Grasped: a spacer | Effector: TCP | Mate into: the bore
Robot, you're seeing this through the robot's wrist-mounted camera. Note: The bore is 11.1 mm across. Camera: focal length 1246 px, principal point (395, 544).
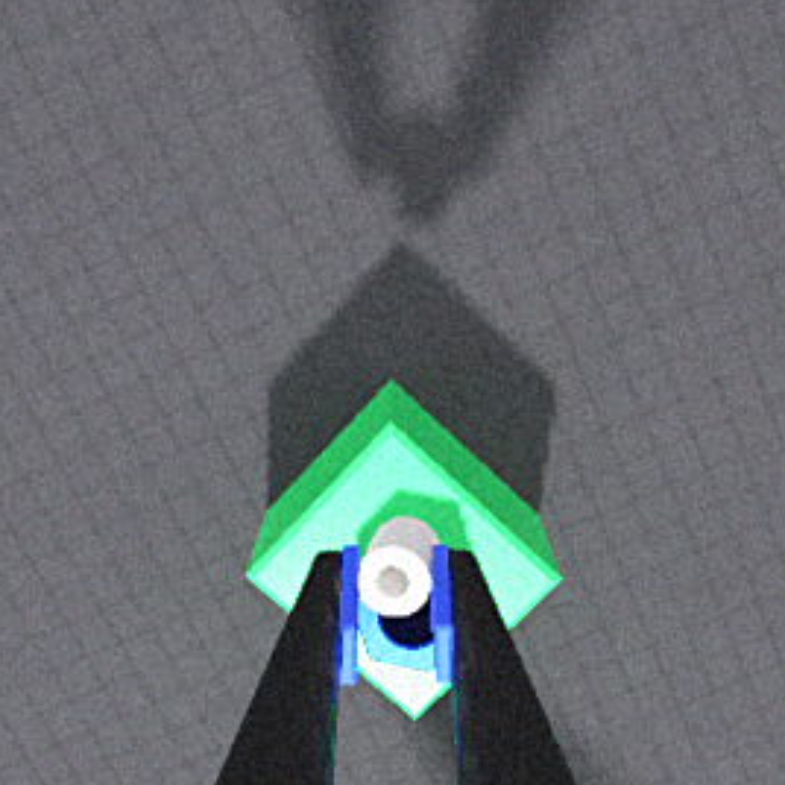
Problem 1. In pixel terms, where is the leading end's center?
(406, 549)

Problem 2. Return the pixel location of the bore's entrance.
(412, 617)

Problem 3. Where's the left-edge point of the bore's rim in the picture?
(380, 618)

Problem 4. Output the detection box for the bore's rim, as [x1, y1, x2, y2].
[381, 588, 444, 647]

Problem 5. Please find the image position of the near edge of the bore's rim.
(411, 587)

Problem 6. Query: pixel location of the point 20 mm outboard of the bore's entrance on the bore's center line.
(414, 665)

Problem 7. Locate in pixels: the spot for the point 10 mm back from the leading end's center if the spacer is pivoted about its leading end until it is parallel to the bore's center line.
(406, 571)

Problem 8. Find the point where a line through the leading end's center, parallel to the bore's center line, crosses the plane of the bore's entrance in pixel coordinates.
(405, 522)

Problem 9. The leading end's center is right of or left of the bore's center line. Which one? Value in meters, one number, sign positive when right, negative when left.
-0.001

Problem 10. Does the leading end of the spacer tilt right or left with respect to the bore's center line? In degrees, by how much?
Right, 8°

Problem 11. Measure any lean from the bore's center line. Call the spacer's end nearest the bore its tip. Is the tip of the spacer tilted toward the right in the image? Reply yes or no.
yes

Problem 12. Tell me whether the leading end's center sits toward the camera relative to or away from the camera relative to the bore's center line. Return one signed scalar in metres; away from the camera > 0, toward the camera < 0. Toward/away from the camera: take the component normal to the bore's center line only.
-0.017

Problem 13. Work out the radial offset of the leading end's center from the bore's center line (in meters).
0.017 m
